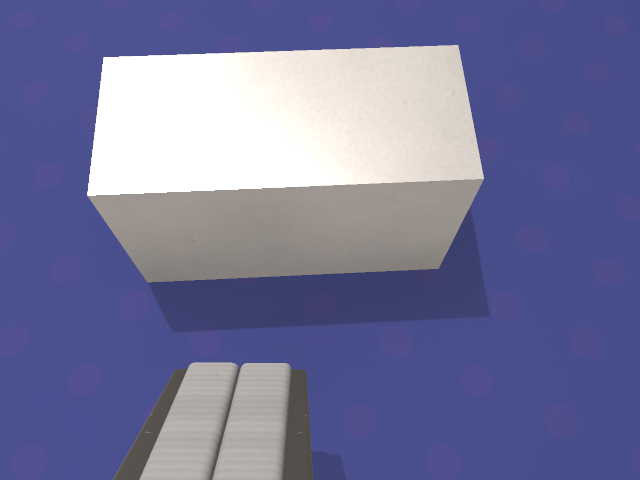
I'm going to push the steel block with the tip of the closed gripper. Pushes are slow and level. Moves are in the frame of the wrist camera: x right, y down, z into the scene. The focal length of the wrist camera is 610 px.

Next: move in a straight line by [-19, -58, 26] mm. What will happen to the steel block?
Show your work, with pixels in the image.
The push goes from [241, 414] to [170, 120].
In the image, it goes mostly up.
The center of mass is at [289, 174]. Projected to the push's height, it's at [287, 158].
The push's line passes left of the center of mass.
Pushing up, left of the center of mass, turns it clockwise.
Answer: It slides, and turns clockwise by about 45° (seen from above).

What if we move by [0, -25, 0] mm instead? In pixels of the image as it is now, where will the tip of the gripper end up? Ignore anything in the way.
[241, 275]
